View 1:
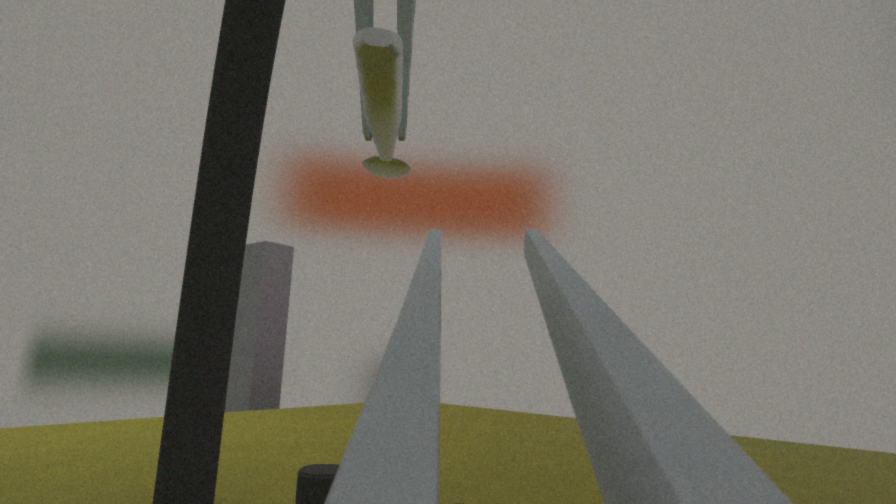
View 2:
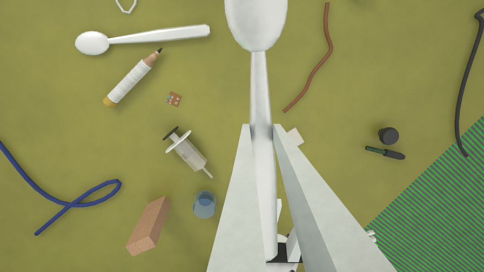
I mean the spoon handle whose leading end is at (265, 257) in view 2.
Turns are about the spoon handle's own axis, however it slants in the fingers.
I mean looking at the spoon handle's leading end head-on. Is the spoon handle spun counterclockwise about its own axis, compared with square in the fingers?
No
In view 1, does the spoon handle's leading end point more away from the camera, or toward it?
Toward
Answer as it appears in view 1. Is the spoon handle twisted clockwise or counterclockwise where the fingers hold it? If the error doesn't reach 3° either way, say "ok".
Clockwise
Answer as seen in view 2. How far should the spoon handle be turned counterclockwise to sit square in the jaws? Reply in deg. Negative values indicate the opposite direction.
-6
